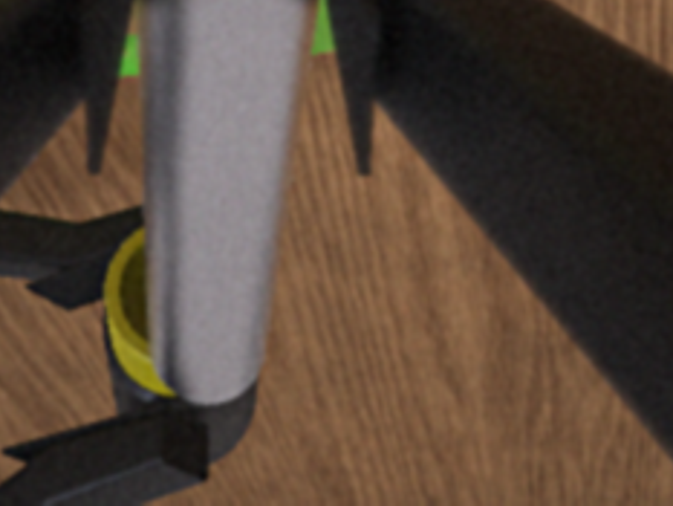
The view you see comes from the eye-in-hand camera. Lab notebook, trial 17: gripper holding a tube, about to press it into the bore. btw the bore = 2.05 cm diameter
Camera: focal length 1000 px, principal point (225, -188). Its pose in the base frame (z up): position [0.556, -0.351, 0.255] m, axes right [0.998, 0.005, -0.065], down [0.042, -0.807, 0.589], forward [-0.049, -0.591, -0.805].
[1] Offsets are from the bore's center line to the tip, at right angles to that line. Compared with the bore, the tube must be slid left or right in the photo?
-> Left
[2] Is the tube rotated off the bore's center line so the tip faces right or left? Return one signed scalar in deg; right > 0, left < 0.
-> -2
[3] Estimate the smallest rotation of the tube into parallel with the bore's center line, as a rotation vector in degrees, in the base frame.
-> [0, 0, 2]
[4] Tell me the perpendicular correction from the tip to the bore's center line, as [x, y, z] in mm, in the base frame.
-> [-5.4, 0.6, -8.3]
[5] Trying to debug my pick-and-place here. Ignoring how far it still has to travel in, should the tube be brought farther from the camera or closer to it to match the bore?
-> Farther
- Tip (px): (207, 338)
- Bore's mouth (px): (179, 286)
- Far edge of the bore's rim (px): (177, 228)
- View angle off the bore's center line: 24°
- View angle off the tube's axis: 21°
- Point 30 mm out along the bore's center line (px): (173, 194)
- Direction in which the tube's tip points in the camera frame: [-0.04, 0.76, 0.65]
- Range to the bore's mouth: 18.7 cm
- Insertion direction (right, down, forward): [0.00, 0.76, 0.65]
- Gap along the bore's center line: 0.5 mm
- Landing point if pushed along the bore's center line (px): (207, 340)
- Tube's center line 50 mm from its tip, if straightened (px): (203, 175)
